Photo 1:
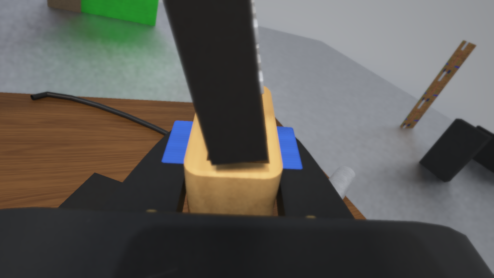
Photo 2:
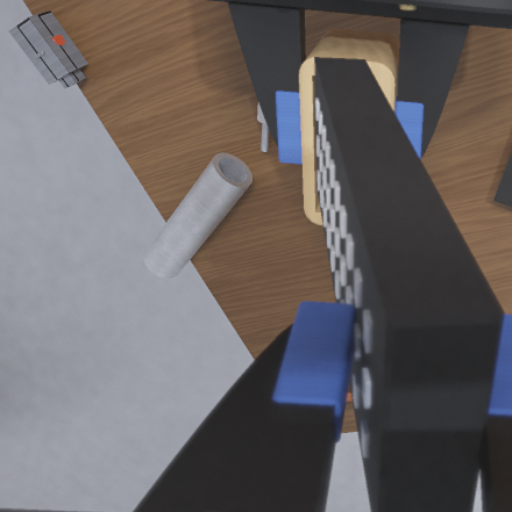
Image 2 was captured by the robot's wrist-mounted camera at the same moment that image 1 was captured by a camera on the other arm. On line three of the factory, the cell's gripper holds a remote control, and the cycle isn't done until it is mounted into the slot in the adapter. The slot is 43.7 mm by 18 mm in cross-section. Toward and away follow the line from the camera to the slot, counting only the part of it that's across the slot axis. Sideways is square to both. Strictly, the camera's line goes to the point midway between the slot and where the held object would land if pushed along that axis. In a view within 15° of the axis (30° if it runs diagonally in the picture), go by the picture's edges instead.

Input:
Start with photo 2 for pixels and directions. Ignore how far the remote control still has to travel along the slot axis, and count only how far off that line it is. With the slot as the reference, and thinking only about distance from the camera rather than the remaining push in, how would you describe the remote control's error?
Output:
Closer to the camera than the target

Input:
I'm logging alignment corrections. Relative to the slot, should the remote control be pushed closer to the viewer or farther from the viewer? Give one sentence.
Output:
It should be pushed farther from the viewer.

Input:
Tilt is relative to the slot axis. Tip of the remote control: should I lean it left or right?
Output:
Right.

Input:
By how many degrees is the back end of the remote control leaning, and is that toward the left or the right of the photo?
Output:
11°, toward the right.

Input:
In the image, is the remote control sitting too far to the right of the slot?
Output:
No

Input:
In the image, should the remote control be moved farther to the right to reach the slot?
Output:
Yes

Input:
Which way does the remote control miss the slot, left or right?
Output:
left
